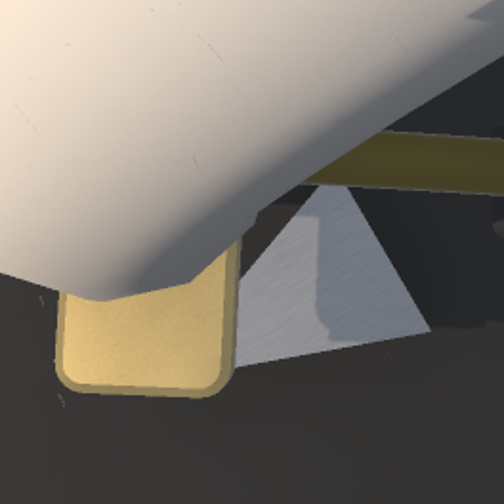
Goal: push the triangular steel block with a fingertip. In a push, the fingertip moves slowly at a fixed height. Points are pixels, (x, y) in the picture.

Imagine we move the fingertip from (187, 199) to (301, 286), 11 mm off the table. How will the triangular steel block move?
It slides along with almost no turn.
